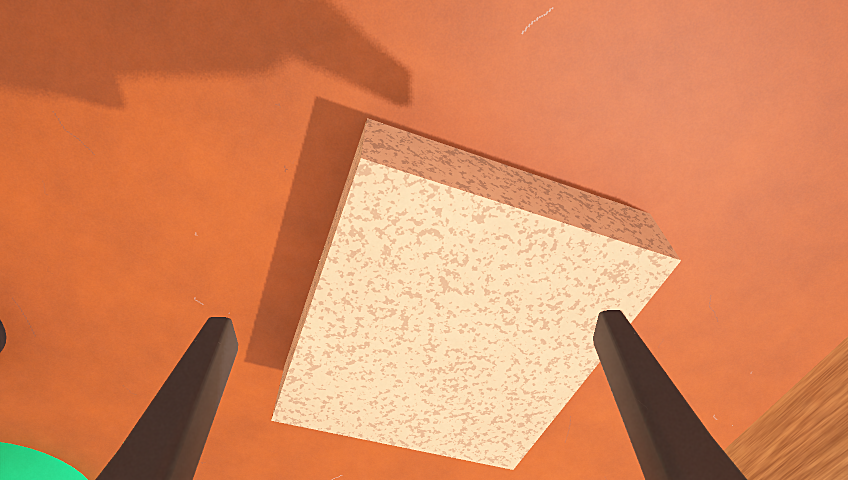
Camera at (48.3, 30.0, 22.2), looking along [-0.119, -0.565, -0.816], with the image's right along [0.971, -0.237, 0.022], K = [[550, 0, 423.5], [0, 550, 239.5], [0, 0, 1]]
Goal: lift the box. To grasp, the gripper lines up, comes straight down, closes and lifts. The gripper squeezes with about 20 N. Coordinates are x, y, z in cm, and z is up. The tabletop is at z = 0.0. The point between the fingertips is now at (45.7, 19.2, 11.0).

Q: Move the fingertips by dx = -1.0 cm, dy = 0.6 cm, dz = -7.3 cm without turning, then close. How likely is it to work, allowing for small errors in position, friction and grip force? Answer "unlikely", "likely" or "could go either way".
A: unlikely

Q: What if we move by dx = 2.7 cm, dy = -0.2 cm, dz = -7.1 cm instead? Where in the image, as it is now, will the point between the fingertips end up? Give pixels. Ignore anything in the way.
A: (484, 188)

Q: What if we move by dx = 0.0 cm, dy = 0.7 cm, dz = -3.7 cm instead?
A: (411, 234)

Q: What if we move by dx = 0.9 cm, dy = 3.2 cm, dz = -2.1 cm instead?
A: (420, 189)

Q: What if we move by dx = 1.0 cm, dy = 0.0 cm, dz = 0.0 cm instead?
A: (452, 322)
